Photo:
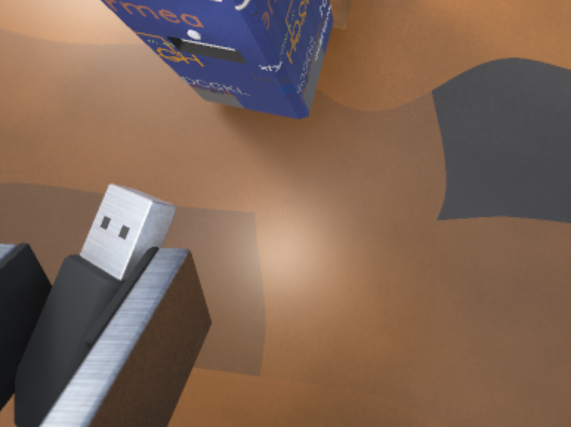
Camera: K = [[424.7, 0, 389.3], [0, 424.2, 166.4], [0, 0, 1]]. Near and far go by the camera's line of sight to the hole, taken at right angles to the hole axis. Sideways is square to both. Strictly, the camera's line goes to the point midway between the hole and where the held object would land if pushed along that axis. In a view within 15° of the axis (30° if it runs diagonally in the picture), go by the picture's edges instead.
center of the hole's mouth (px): [207, 50]
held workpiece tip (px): [143, 194]
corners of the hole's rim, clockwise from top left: [165, 35], [238, 49], [247, 64], [179, 51]
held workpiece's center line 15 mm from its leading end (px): [105, 288]
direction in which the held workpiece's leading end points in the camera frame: [0.30, -0.94, 0.14]
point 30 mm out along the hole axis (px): [151, 218]
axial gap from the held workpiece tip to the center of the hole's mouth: 26.7 mm
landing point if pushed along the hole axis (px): [195, 43]
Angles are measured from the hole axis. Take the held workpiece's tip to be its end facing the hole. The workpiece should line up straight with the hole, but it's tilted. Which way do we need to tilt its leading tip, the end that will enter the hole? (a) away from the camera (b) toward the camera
a
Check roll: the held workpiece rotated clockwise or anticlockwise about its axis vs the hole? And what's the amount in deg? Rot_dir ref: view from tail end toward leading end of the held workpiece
27 degrees anticlockwise
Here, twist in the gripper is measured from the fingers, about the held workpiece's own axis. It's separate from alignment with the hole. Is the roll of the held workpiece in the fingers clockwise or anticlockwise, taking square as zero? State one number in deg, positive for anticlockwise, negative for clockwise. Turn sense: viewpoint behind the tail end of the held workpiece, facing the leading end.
28
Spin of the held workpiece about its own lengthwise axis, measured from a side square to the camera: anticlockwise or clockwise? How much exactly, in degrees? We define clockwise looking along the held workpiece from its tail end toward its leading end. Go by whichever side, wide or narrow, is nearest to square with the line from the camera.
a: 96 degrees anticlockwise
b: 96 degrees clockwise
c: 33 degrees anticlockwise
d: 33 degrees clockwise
d
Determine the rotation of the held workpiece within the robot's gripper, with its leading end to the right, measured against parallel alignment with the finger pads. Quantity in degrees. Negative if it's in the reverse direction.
16
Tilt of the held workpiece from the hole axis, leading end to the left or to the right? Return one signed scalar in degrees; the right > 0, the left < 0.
3
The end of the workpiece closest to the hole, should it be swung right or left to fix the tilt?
It should be swung left.
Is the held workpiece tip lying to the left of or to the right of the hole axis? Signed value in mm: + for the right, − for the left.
-2.2
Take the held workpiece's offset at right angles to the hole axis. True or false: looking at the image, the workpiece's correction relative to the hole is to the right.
True
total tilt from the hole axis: 8 degrees
